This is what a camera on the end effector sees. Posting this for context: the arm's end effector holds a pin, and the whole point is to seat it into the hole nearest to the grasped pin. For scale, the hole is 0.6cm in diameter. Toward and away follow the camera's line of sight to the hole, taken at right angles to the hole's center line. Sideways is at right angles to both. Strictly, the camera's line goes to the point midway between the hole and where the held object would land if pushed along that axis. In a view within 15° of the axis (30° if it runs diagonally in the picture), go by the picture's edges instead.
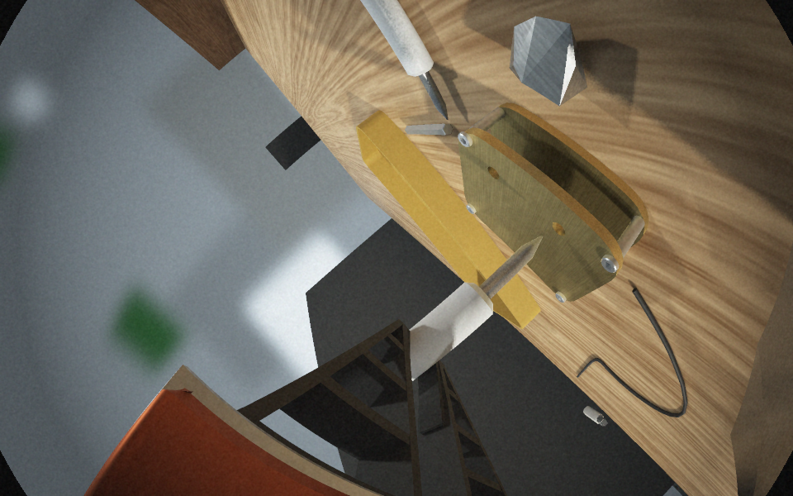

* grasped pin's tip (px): (542, 236)
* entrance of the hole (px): (558, 229)
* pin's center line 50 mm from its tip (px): (433, 337)
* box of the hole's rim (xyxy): [552, 222, 565, 235]
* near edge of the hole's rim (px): (561, 226)
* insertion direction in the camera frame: [0.76, -0.65, 0.02]
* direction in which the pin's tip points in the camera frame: [0.76, -0.65, 0.02]
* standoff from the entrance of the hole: 6 mm
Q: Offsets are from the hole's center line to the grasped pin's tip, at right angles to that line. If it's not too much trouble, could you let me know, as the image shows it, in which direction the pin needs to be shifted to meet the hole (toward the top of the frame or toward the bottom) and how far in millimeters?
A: Toward the bottom of the frame, 3 mm
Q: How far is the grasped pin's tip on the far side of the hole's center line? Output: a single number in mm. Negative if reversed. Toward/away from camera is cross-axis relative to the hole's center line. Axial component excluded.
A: 1
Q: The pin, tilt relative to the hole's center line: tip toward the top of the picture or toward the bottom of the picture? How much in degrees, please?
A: 0°
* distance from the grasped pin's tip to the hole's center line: 3 mm
